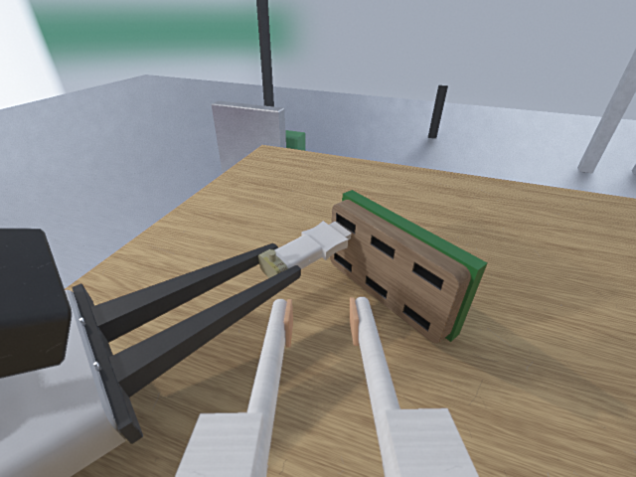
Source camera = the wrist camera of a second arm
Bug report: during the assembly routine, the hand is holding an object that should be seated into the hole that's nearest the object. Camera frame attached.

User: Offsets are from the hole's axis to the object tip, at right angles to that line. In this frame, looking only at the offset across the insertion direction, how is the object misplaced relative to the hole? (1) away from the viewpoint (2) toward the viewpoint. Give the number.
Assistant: 1

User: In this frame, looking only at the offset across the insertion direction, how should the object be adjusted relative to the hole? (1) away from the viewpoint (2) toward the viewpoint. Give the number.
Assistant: 2

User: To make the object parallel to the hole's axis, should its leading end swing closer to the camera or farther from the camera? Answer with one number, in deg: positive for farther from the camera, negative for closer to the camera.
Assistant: 1

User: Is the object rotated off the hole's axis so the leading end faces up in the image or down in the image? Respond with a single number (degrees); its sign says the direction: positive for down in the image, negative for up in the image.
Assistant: -4

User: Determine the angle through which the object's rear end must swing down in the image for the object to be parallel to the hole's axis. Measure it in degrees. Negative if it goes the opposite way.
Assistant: -4

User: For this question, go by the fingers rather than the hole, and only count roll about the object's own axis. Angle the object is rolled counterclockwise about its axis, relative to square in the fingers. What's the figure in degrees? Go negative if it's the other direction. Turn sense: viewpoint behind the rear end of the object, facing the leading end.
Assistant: 0
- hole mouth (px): [345, 223]
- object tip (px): [343, 229]
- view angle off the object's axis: 56°
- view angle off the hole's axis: 54°
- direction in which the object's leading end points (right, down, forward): [0.77, -0.41, 0.49]
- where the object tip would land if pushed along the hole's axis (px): [345, 228]
